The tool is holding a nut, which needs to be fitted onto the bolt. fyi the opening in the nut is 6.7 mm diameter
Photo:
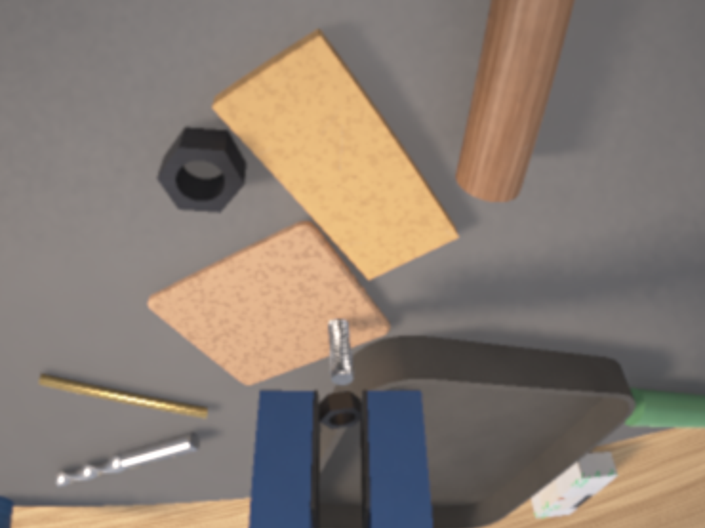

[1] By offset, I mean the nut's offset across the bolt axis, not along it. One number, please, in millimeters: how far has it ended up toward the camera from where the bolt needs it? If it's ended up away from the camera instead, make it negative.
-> +1.9 mm
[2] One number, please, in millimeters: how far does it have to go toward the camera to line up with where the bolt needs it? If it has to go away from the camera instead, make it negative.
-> -1.9 mm
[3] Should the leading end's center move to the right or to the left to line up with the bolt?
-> Right
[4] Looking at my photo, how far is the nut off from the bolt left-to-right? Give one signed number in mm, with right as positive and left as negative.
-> -1.4 mm
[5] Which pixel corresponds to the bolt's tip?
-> (342, 379)
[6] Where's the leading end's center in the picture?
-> (338, 401)
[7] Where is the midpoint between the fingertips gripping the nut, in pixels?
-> (340, 408)
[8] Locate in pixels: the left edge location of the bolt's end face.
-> (331, 380)
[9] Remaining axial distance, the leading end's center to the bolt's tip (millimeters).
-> 7.8 mm
